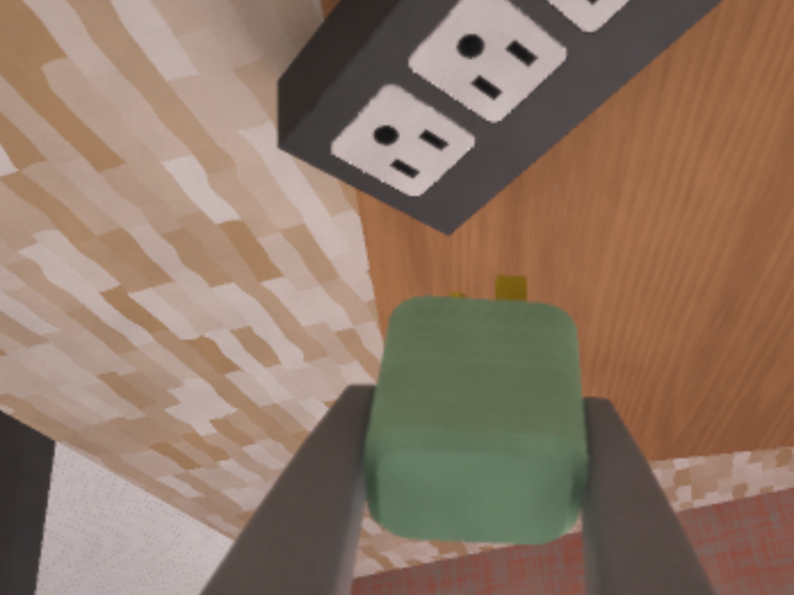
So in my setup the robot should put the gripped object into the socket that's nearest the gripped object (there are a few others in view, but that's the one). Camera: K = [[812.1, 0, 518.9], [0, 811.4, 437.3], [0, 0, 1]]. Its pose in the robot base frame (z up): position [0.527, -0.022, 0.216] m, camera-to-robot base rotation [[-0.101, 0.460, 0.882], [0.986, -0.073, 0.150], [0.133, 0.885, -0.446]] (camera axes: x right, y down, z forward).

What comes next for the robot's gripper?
Tilt the gripped object's back end 6 degrees to the right and 19 degrees away from the viewer, pivoting on its tip. Turn it 39 degrees clockwise, as seen from its back end. Shift the gripped object 9 mm to the right and 4 mm toward the viewer. Then slide it straight in.
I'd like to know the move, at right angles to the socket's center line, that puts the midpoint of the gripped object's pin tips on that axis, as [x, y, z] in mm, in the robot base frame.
[-5.6, 8.5, 0.0]
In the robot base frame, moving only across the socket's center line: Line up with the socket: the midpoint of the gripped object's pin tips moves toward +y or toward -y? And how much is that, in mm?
+y, 8 mm
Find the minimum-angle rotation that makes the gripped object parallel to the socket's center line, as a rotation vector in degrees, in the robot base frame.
[-9, 17, 0]
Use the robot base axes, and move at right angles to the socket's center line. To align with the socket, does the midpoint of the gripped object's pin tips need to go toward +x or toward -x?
-x
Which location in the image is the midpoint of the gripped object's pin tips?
[484, 301]
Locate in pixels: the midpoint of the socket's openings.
[488, 59]
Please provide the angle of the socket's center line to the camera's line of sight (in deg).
39 degrees
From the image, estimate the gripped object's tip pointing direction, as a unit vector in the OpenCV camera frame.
[0.00, -0.71, 0.71]
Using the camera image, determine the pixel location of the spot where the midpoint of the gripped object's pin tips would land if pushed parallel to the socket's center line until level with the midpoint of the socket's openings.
[453, 79]
